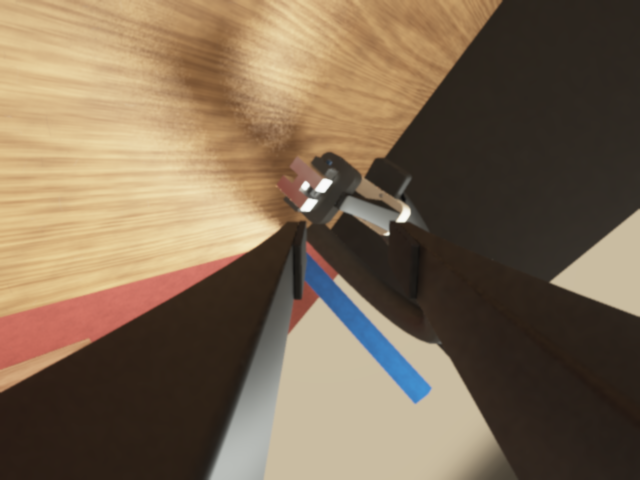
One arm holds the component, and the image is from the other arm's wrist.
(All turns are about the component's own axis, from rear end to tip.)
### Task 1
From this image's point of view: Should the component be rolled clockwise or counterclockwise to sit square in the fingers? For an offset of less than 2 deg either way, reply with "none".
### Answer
Counterclockwise

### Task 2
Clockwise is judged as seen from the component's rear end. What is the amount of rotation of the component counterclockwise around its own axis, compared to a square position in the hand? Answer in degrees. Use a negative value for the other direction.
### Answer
6

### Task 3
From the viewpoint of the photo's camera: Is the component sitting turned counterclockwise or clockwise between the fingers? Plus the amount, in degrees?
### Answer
6 deg clockwise

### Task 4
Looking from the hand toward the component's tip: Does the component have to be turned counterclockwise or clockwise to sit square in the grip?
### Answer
Clockwise
